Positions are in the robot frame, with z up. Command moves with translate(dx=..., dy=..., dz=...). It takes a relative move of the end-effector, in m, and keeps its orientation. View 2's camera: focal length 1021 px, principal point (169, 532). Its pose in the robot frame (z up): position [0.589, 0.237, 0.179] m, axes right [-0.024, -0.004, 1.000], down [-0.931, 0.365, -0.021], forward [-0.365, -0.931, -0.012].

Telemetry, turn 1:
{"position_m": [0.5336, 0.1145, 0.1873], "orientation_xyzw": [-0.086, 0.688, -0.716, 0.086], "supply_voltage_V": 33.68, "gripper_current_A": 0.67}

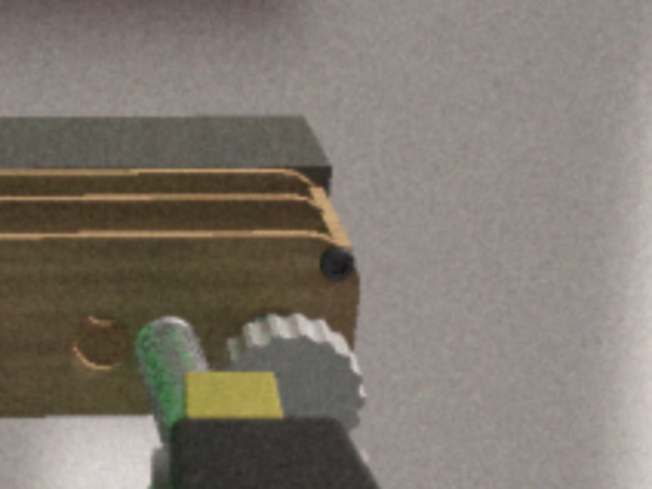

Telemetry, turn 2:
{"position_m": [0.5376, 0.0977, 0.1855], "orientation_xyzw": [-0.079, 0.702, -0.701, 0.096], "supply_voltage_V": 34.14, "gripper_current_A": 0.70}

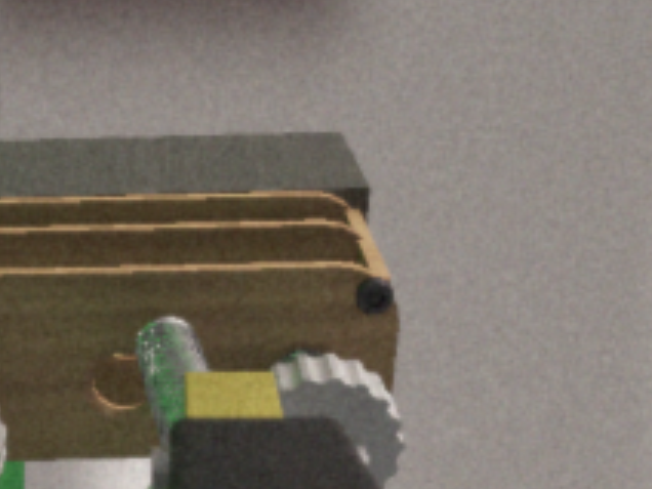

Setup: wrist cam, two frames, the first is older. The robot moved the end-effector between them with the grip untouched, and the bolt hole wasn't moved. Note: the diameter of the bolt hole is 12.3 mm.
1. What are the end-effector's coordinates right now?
[0.5376, 0.0977, 0.1855]
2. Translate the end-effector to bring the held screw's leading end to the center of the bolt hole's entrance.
translate(dx=-0.0084, dy=-0.0048, dz=-0.0085)
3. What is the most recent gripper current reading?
0.70 A
